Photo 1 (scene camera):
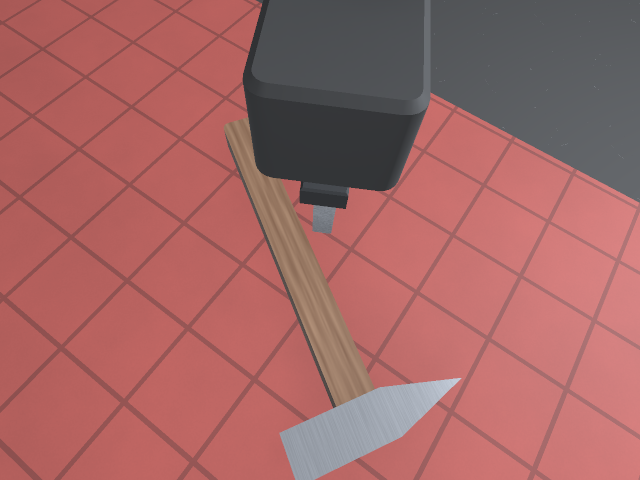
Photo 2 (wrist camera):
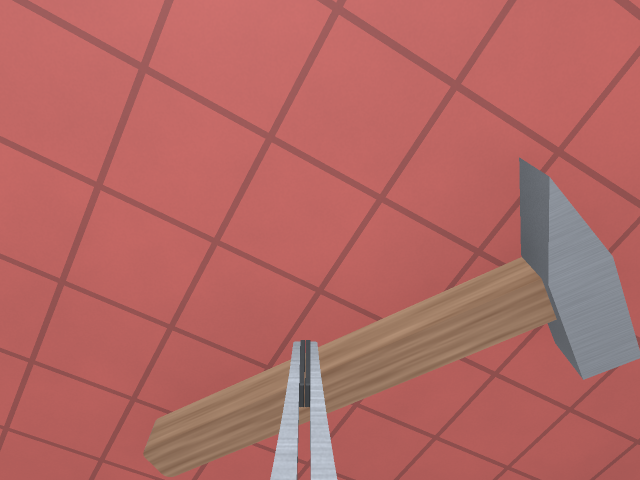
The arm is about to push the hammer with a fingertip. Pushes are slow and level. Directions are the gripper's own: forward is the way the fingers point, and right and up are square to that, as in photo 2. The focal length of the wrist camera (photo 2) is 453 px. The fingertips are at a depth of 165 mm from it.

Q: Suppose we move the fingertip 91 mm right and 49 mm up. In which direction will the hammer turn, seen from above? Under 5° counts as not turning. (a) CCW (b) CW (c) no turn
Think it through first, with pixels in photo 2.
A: The push goes from (305, 350) to (587, 230).
In photo 2, it goes mostly right.
The center of mass is at (541, 296). Projected to the push's height, it's at (545, 301).
The push's line passes above the center of mass.
Pushing right, above the center of mass, turns it clockwise.
Answer: b

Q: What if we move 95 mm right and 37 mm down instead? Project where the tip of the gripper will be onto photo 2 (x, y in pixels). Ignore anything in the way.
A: (539, 423)

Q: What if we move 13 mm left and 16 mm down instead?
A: (270, 384)

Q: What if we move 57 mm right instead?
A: (460, 350)

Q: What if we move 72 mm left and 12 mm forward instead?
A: (117, 328)
